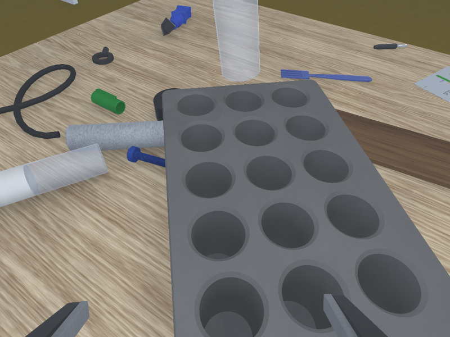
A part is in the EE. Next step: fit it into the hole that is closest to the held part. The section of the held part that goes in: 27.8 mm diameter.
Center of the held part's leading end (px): (241, 72)
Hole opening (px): (243, 99)
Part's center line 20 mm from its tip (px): (238, 46)
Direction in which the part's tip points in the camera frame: [0.11, 0.69, 0.71]
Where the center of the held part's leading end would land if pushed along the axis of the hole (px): (239, 98)

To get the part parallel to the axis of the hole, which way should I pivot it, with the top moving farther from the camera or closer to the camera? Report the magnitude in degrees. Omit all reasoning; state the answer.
2° closer

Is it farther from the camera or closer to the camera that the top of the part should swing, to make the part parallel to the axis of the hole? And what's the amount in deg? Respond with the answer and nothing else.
2° closer

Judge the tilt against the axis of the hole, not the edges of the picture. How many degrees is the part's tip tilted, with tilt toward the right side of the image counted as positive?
8°

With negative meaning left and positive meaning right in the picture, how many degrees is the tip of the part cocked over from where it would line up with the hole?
8°

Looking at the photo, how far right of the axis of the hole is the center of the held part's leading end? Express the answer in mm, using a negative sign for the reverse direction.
-3.5
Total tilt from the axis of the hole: 8°
